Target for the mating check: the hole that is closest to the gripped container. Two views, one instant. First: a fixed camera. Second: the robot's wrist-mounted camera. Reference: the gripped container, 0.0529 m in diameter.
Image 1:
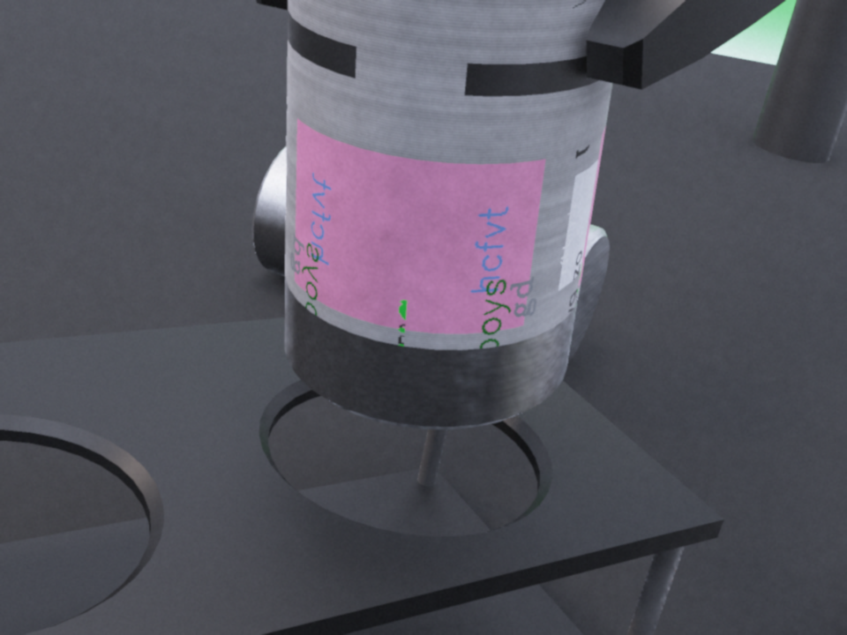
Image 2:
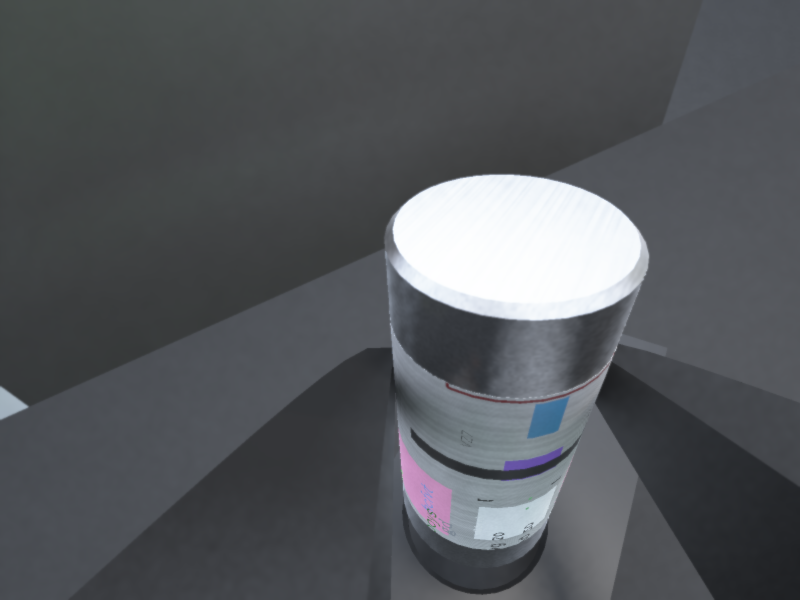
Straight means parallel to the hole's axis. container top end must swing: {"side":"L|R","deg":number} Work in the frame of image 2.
{"side":"L","deg":2.8}
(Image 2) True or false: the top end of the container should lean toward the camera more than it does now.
True
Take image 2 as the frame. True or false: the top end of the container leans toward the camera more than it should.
False
